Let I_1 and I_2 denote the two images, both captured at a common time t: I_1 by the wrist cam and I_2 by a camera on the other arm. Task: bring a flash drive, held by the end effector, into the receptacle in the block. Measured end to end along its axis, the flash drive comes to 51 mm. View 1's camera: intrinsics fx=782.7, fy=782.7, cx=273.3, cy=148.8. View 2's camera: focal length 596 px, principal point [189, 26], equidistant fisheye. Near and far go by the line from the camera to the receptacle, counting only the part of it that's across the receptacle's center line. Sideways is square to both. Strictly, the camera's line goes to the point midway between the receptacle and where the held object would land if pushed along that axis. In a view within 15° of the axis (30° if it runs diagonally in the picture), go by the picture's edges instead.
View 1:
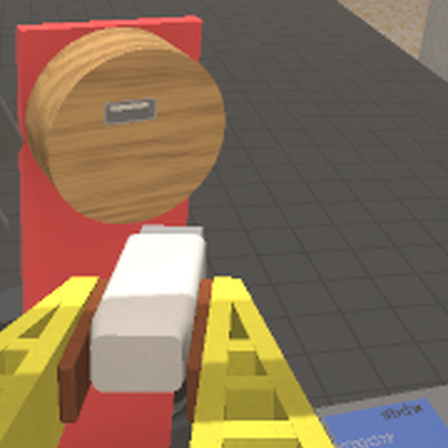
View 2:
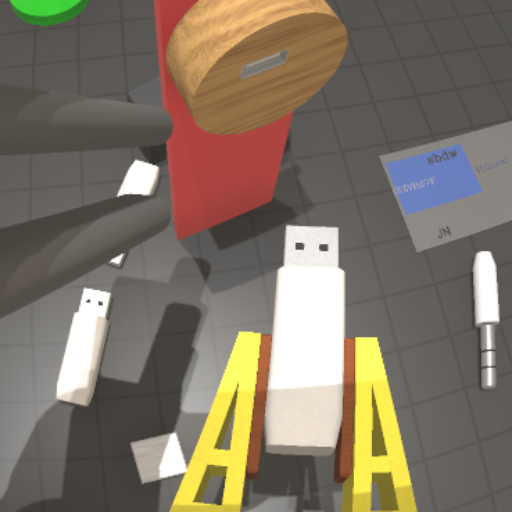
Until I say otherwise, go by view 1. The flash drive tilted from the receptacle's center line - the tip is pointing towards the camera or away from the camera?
away
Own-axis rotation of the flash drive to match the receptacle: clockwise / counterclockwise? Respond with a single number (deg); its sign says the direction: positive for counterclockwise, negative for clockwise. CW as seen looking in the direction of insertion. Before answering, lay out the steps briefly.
Across its tip, its midline runs from [142, 235] to [202, 236]
Matched to the receptacle, that would run from [142, 234] to [202, 237]
So it's rolled about 2° counterclockwise
Answer: -2
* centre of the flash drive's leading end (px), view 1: [172, 236]
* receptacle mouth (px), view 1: [130, 111]
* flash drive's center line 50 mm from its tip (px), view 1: [137, 360]
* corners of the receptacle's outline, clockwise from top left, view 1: [106, 104], [155, 98], [154, 118], [105, 124]
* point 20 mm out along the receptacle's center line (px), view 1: [167, 144]
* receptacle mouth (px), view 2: [264, 64]
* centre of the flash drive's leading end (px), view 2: [311, 231]
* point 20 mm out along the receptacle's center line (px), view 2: [304, 125]
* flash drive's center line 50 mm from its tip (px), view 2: [300, 445]
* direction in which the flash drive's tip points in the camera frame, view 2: [0.15, -0.61, 0.78]
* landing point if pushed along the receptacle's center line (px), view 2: [233, 97]
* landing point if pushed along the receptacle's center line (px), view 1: [96, 153]
